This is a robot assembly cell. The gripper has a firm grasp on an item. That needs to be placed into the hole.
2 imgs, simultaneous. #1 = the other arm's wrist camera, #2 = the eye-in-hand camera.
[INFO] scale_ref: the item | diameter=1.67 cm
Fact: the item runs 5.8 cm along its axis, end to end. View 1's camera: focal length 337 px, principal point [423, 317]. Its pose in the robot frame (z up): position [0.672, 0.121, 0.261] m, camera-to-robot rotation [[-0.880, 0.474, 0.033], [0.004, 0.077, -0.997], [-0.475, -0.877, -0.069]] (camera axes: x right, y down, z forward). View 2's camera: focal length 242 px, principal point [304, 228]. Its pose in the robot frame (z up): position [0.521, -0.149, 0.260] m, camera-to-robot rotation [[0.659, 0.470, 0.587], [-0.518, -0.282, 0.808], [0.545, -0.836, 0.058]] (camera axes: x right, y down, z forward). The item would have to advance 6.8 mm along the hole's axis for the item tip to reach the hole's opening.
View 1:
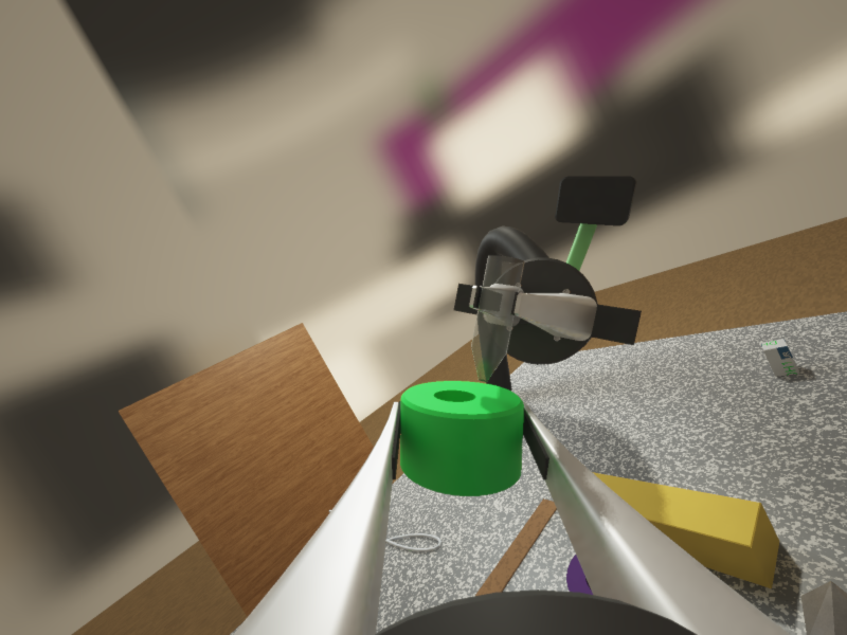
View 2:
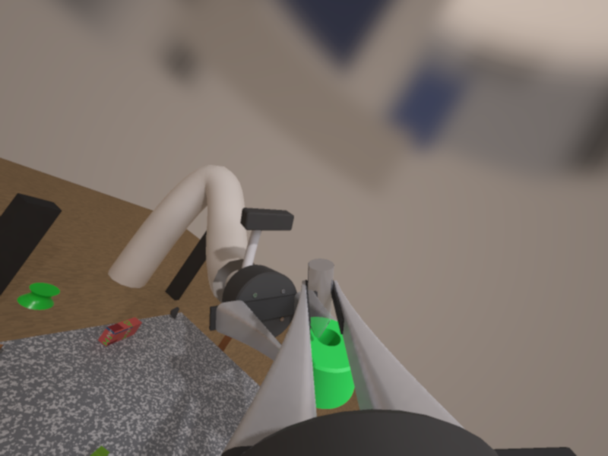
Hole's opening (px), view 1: [454, 395]
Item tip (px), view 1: [482, 380]
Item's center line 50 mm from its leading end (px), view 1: [503, 275]
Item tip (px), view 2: [317, 335]
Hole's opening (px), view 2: [328, 336]
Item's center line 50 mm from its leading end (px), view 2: [320, 274]
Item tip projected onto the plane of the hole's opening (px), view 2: [315, 343]
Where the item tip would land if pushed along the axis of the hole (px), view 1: [482, 394]
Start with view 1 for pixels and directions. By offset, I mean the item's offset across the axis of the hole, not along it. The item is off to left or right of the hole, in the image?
Right
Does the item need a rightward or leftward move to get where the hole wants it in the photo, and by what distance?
Leftward, 13 mm
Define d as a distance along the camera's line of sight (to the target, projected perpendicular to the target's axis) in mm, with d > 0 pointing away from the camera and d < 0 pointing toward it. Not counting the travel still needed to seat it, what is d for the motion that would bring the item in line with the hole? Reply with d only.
-4
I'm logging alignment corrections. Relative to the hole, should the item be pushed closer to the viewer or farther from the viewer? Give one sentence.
It should be pushed closer to the viewer.
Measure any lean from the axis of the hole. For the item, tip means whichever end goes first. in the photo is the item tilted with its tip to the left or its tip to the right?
left
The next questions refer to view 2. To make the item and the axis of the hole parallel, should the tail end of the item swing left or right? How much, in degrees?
Right, 7 degrees
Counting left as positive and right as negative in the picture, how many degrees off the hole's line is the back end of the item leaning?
7°
